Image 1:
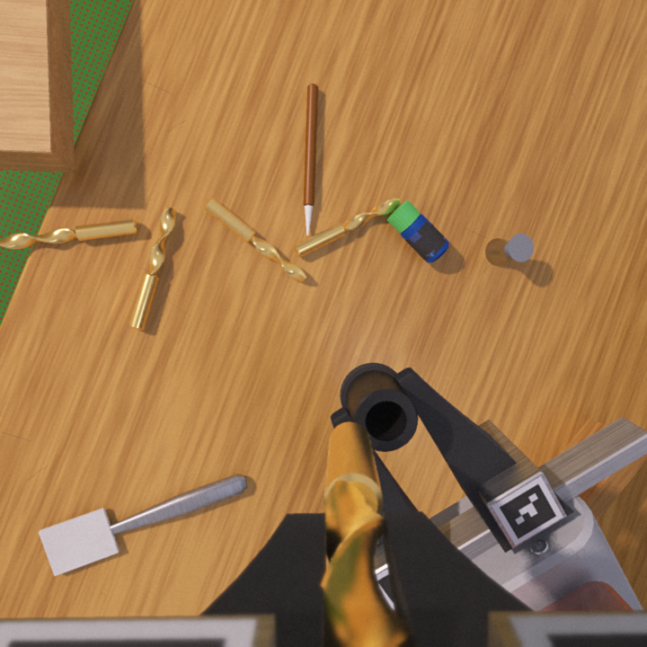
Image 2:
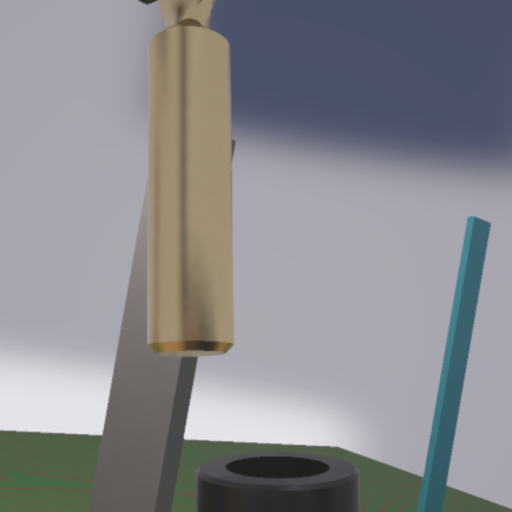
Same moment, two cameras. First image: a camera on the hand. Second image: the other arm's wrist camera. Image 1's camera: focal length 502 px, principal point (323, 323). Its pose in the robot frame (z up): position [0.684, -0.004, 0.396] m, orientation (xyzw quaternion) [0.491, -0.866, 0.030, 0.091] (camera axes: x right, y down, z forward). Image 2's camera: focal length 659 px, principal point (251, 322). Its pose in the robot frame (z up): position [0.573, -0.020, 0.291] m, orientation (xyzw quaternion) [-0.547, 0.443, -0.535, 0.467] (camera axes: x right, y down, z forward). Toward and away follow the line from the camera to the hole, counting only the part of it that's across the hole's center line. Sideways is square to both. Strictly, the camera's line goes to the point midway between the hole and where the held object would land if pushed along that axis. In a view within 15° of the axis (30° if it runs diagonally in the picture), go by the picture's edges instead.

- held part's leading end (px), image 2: (191, 353)
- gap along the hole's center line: 11.0 mm
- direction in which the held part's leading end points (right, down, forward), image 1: [0.03, -0.04, 1.00]
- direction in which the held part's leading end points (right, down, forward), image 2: [0.02, 0.99, -0.13]
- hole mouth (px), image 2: (277, 466)
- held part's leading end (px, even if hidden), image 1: (349, 441)
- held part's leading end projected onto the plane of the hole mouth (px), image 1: (345, 424)
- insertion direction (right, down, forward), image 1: [-0.05, -0.14, 0.99]
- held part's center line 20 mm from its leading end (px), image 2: (190, 172)
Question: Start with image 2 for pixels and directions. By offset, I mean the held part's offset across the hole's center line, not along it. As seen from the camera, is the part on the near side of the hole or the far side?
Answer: far
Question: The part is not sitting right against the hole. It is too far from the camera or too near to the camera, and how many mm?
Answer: Too far from the camera, by 4.9 mm.
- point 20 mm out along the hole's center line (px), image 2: (277, 265)
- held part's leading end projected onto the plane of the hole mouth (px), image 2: (191, 457)
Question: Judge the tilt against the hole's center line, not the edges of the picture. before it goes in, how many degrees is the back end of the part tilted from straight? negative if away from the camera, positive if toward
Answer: -7.1°
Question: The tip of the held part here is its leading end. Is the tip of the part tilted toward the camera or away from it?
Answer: toward
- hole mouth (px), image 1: (386, 421)
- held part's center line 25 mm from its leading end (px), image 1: (352, 480)
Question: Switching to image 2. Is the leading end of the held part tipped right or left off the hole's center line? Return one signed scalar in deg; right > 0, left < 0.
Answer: +0.8
